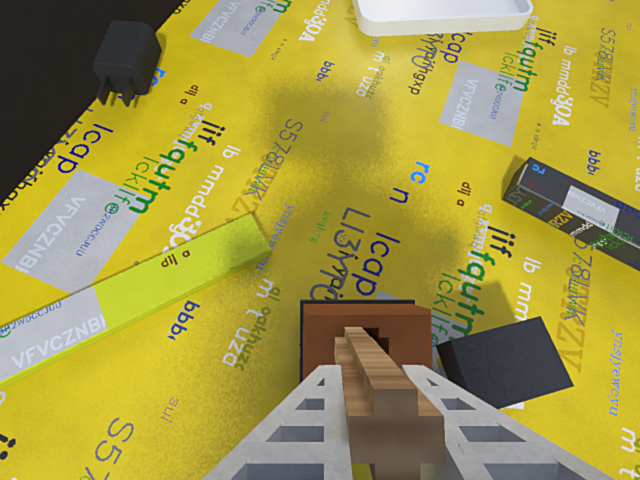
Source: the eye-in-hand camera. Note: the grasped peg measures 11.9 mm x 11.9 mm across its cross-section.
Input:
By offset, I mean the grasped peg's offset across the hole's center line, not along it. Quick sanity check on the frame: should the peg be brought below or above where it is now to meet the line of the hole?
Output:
Below
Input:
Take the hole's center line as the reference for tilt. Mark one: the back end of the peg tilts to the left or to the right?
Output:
left
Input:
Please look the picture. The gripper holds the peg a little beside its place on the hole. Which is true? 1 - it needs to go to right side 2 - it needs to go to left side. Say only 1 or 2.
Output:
1
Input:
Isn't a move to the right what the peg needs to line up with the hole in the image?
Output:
Yes
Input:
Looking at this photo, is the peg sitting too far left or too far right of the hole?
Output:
It's sitting too far left.
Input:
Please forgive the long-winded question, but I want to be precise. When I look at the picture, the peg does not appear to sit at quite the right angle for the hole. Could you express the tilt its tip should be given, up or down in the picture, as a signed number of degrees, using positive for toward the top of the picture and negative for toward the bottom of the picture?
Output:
+2.0°
